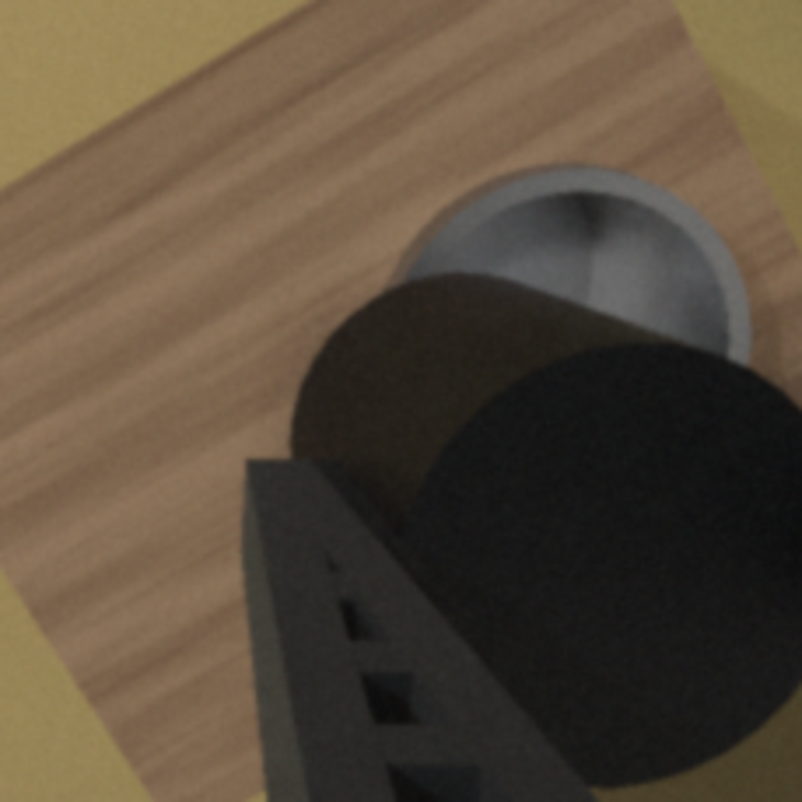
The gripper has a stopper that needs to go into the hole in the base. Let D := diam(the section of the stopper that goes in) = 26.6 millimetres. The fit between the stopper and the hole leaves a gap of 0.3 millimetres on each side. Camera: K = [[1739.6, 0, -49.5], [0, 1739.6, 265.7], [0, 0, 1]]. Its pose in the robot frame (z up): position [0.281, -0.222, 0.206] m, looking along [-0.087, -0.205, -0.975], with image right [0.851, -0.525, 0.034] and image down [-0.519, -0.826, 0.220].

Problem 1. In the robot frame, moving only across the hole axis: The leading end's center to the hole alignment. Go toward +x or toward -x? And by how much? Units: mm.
+x, 12.9 mm
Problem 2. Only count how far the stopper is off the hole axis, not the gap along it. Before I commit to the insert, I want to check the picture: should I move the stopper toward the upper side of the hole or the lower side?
Move it toward the upper side in the picture.
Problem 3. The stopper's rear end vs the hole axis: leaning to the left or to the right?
right
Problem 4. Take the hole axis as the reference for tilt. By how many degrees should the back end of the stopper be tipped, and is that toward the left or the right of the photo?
3°, toward the left.
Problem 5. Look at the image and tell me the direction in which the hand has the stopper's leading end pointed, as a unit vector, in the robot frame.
[-0.05, 0.00, -1.00]
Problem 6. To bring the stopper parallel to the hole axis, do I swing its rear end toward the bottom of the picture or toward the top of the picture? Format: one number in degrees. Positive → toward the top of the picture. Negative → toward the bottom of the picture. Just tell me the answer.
-1
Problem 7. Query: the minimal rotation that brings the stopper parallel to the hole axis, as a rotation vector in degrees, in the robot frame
[0, -3, 0]
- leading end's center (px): (451, 433)
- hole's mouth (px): (567, 352)
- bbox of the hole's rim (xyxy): [405, 192, 729, 507]
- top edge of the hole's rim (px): (580, 191)
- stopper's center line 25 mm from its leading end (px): (597, 549)
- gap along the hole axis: 12.6 mm
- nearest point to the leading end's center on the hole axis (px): (630, 397)
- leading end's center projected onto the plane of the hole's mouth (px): (403, 385)
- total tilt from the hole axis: 3°
